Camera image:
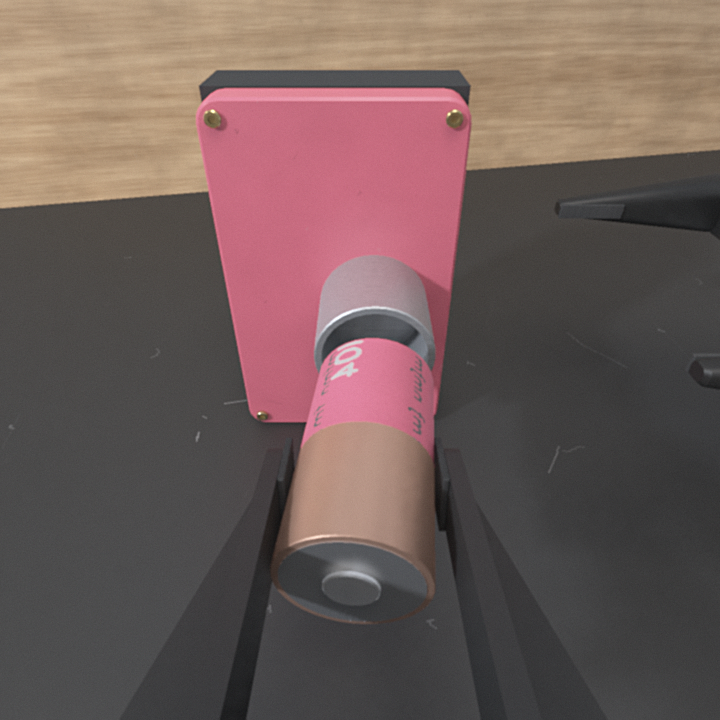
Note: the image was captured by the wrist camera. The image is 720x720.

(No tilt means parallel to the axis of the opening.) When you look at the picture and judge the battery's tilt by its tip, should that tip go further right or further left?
The tip should go further left.
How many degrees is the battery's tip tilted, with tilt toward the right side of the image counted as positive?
5.6°
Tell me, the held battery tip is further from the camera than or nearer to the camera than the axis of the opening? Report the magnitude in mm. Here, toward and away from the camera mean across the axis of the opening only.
Nearer, 4 mm
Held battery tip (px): [375, 383]
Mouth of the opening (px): [374, 358]
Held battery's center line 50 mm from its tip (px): [357, 536]
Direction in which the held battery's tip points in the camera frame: [0.10, -0.61, 0.78]
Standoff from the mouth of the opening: 16 mm
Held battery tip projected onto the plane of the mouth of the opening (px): [374, 349]
